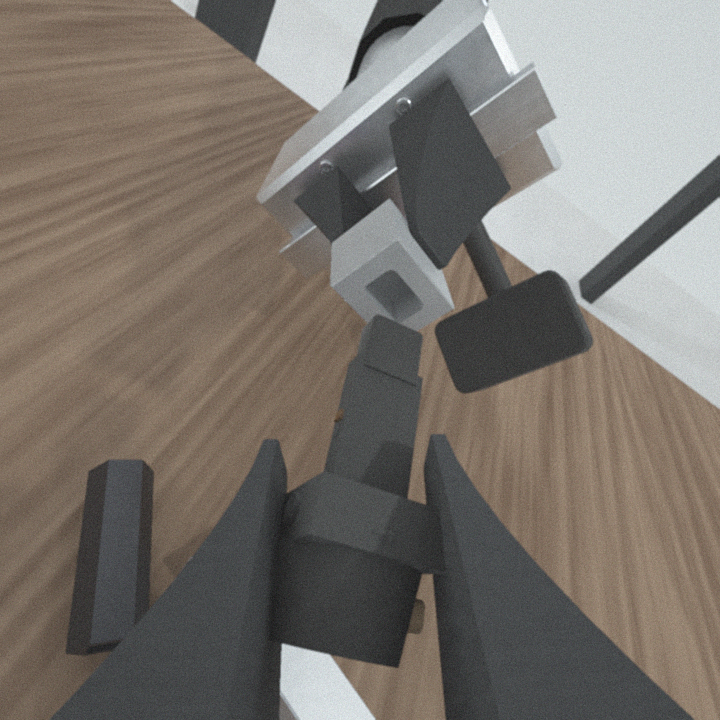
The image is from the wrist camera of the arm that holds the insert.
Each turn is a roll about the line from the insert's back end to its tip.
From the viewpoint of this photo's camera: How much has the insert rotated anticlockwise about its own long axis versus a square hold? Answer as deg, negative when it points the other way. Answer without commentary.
-25
